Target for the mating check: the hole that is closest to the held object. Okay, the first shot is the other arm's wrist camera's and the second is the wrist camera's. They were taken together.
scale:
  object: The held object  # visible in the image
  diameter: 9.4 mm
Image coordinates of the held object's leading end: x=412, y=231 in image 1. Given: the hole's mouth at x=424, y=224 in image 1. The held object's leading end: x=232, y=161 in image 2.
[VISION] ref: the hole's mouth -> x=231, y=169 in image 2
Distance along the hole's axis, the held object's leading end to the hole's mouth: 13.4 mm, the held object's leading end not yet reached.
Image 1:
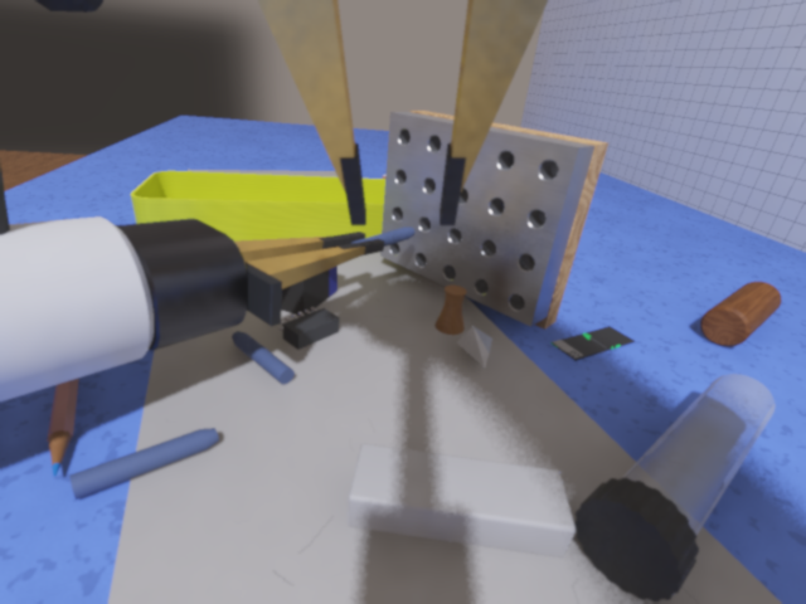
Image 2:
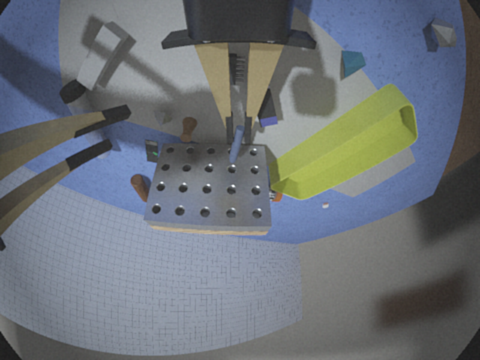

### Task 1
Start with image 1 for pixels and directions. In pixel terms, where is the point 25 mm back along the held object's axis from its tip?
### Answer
x=385, y=239
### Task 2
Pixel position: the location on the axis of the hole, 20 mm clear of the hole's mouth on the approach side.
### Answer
x=406, y=229
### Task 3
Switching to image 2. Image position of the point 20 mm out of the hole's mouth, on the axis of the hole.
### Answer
x=232, y=159
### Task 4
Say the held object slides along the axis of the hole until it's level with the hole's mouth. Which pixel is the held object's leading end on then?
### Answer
x=231, y=167
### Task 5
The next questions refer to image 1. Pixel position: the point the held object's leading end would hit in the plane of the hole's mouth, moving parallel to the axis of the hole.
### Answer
x=424, y=228
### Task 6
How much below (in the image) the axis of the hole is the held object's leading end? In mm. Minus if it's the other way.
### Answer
+2.7
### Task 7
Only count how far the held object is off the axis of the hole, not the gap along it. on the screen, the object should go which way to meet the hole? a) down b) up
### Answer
b
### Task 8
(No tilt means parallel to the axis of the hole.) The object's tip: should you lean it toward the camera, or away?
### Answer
away
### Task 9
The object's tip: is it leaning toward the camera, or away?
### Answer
toward
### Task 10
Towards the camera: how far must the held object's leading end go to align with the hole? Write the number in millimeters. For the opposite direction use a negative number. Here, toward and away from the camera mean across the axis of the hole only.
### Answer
+1.2
